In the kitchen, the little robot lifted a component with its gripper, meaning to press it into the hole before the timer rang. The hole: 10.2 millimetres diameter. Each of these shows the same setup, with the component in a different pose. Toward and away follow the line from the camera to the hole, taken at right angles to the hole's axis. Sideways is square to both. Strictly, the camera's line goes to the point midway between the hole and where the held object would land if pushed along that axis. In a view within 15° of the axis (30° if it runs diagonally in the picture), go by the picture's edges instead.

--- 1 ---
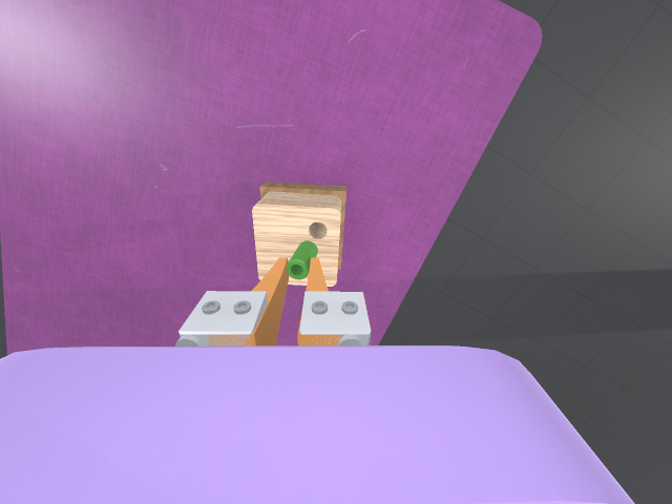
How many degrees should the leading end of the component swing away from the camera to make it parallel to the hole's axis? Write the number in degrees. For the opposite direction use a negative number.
+2
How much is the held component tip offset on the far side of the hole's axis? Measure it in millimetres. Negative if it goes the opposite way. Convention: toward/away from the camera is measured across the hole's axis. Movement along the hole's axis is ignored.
+3.2
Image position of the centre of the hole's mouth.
[317, 230]
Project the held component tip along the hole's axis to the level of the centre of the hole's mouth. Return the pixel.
[312, 234]

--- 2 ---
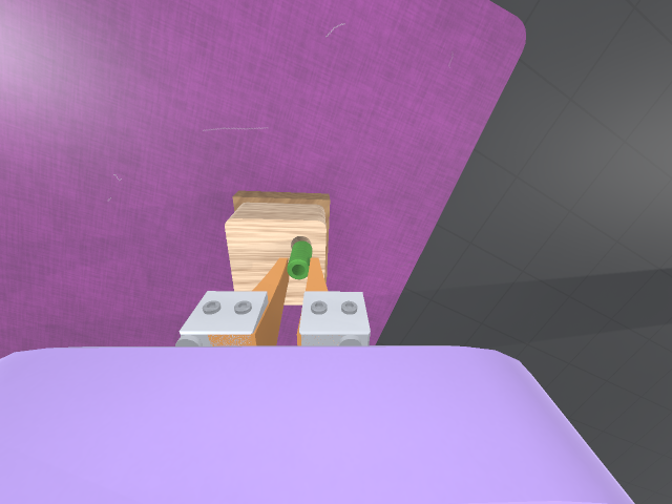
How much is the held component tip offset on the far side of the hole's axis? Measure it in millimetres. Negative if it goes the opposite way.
+1.4
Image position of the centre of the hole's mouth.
[301, 245]
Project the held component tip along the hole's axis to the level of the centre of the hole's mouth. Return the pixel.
[302, 248]

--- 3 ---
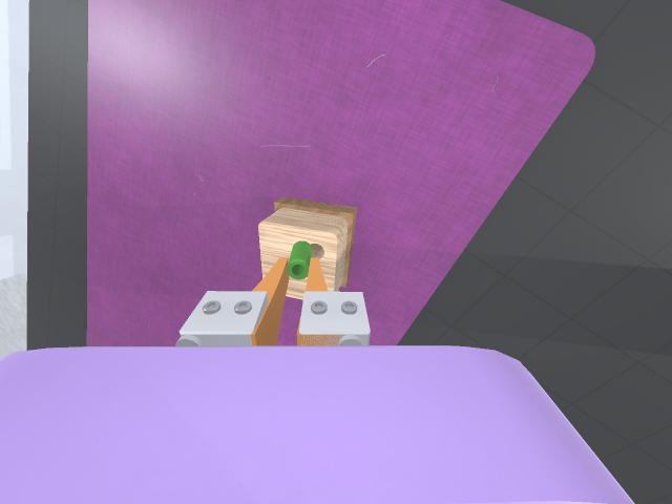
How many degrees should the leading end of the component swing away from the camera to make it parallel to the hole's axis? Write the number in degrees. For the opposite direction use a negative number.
-10
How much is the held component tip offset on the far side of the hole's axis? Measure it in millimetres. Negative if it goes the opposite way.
-7.9
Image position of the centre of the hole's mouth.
[315, 251]
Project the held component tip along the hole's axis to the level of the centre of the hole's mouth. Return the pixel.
[314, 235]

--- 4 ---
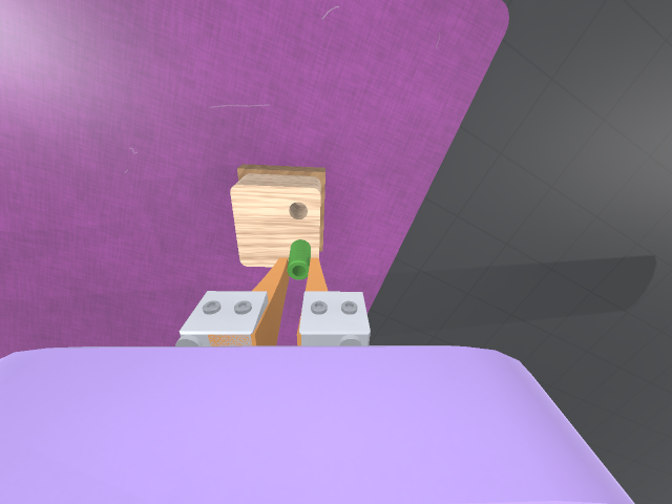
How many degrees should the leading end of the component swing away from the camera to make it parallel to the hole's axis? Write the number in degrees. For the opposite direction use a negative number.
+2
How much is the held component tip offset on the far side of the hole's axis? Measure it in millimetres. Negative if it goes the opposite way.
+9.4
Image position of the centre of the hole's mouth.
[298, 211]
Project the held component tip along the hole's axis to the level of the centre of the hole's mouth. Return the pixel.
[303, 227]
